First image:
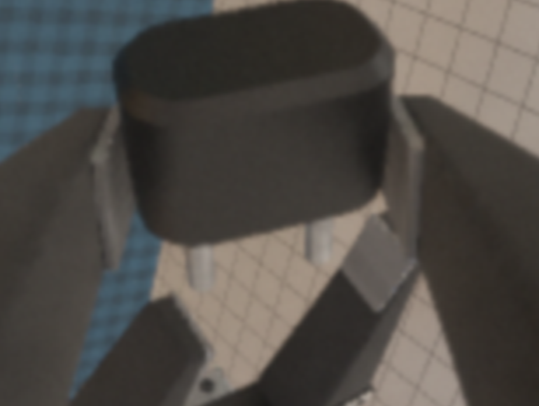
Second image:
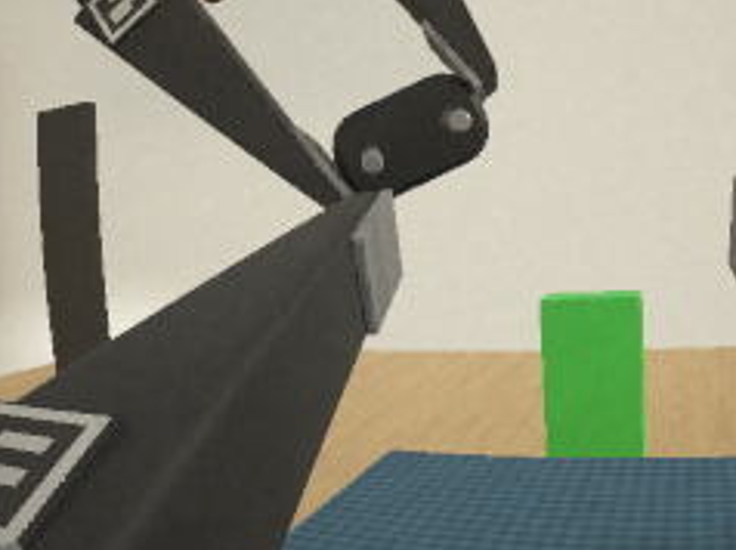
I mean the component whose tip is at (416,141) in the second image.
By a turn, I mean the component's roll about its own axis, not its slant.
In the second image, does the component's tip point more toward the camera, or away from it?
Toward
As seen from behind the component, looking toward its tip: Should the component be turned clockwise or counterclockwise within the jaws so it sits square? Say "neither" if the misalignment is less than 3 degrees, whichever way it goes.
Clockwise
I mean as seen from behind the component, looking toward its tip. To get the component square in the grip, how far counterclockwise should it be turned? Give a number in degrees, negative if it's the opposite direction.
-14.7
